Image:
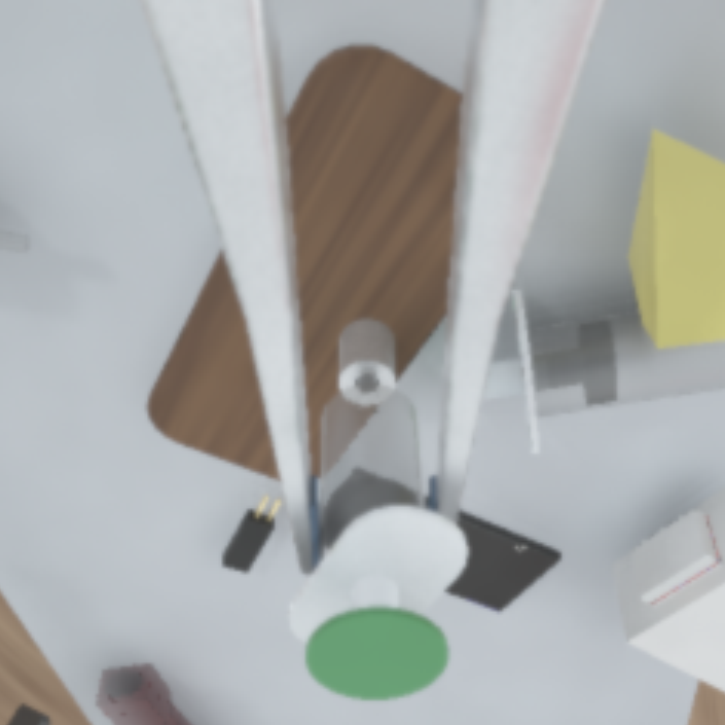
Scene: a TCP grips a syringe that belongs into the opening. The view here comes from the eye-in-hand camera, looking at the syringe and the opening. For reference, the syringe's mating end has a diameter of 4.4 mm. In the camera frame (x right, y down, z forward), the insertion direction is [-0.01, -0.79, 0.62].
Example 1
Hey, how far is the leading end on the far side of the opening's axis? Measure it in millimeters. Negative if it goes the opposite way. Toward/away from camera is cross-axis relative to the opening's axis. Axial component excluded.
-3.1
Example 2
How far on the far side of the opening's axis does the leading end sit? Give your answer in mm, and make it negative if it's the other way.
-3.1
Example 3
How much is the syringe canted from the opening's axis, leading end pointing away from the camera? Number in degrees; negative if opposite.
3
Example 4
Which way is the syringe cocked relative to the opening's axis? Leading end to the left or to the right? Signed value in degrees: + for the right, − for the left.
-1
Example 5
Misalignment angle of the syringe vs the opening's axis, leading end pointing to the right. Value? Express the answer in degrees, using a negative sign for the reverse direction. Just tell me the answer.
-1
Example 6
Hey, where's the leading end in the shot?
(367,373)
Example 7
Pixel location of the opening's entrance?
(367,383)
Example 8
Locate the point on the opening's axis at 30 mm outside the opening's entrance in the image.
(367,482)
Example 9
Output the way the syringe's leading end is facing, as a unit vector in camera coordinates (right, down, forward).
[-0.02, -0.75, 0.66]
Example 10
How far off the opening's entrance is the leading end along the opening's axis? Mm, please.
0.2 mm
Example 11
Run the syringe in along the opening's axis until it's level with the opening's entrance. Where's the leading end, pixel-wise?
(367,372)
